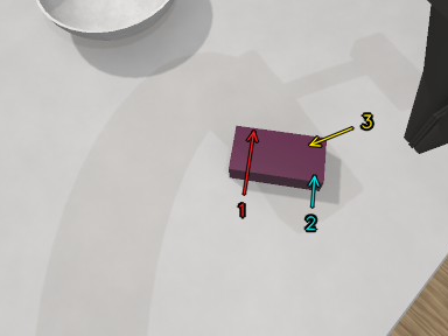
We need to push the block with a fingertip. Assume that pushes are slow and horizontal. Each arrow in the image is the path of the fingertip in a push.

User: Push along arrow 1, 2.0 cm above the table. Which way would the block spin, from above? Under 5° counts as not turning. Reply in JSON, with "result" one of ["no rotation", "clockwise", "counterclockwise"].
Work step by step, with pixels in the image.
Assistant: The push goes from [244, 194] to [253, 131].
In the image, it goes mostly up.
The center of mass is at [277, 158].
The push's line passes left of the center of mass.
Pushing up, left of the center of mass, turns it clockwise.
Answer: {"result": "clockwise"}
